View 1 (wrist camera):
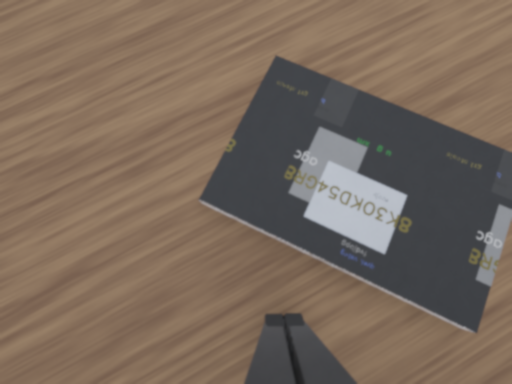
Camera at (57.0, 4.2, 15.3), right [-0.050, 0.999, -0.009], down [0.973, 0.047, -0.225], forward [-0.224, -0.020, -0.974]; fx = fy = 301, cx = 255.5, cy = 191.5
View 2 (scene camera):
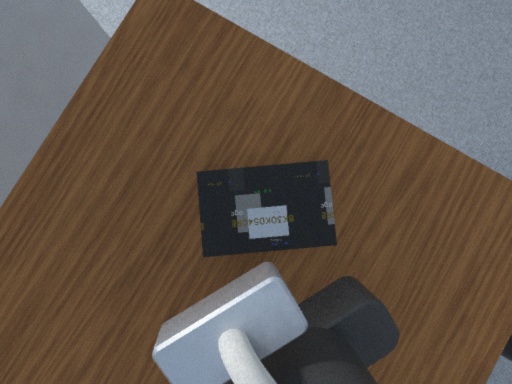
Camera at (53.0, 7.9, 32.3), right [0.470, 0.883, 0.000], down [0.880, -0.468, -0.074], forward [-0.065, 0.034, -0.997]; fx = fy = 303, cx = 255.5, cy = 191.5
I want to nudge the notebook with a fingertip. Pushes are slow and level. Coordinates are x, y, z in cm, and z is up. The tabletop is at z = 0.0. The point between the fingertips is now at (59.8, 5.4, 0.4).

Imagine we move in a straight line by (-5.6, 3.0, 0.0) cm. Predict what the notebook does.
It slides along with almost no turn.
